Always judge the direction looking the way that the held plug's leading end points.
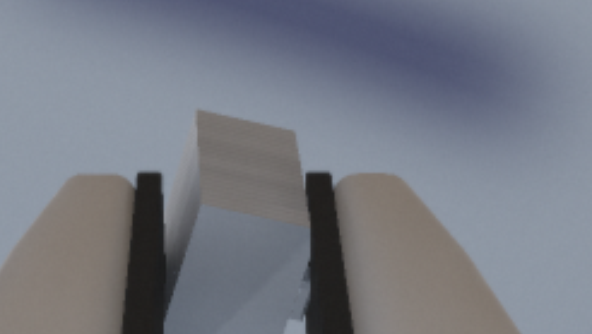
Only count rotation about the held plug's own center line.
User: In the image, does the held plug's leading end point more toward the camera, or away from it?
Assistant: Away
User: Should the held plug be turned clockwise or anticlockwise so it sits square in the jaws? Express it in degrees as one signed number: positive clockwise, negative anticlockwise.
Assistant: -16
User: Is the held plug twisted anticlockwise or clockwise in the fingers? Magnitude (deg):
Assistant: Clockwise, 16°
